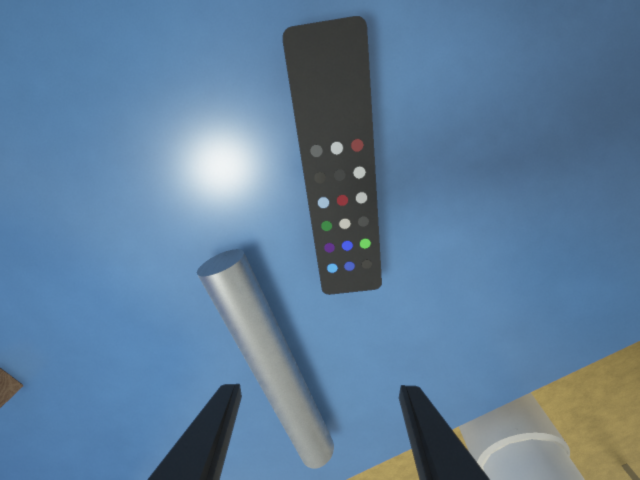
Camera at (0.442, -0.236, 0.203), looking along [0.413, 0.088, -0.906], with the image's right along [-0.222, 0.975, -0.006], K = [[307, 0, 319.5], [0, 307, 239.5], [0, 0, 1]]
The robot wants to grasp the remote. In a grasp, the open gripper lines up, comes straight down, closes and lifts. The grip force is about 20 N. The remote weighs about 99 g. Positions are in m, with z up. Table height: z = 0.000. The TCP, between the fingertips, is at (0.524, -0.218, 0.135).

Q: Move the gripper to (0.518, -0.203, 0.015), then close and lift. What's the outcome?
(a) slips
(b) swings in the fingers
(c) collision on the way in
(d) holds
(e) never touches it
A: d
